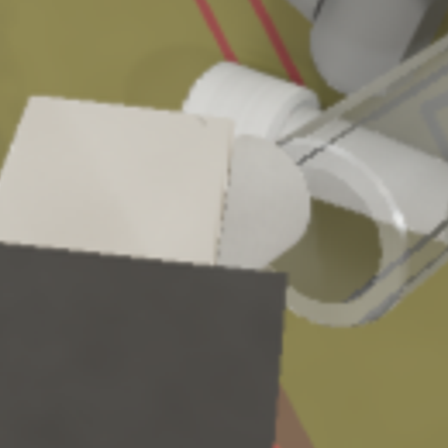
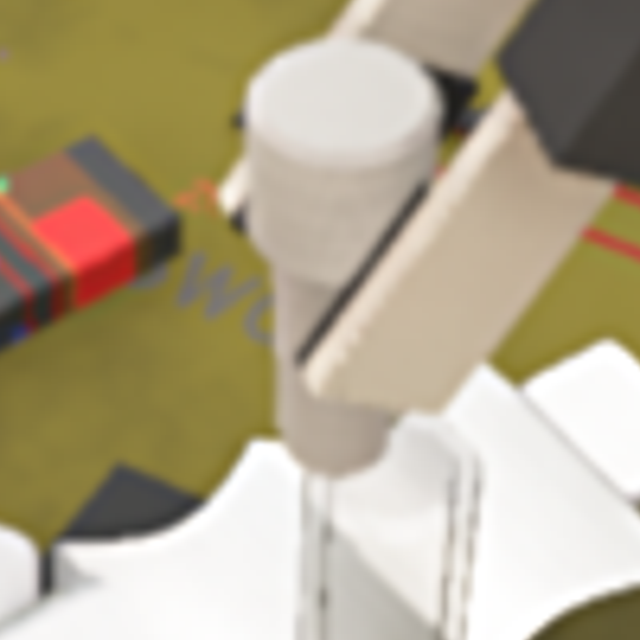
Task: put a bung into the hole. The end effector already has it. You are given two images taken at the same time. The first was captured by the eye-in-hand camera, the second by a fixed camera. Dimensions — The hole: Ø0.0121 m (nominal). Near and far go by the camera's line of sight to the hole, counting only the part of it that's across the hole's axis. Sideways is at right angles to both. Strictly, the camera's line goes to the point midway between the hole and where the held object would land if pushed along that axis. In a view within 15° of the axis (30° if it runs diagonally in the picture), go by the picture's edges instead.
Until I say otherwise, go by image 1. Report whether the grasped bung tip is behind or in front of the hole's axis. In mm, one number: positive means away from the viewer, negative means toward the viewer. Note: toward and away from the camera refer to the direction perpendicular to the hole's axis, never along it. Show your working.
Image 1: tip at (257, 193), hole at (317, 236)
Image 2: tip at (335, 438), hole at (393, 468)
Let g be the gap along the axis, d the offset away from image 1's camera, and s the offset downward in image 1
s ≈ -5.6 mm
In image 1 it looks 1.9 mm out along the axis: 0.65 g + 0.76 d + 0.02 s = 1.9
In image 2 it looks 2.5 mm out along the axis: 0.67 g - 0.71 d - 0.21 s = 2.5
Solving: g = 2.5 mm, d = 0.5 mm
Answer: 0.5

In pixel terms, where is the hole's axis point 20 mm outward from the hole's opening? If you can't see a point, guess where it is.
(173, 340)

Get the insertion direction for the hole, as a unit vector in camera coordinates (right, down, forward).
[0.49, -0.29, 0.82]

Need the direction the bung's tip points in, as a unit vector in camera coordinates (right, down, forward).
[0.50, -0.27, 0.82]

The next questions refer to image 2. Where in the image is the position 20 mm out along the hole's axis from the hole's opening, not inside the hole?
(403, 318)

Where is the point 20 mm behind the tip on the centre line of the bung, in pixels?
(339, 283)

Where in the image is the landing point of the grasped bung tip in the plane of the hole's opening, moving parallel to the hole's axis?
(334, 456)

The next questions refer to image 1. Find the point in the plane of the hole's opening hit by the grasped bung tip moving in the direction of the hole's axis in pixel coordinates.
(274, 182)
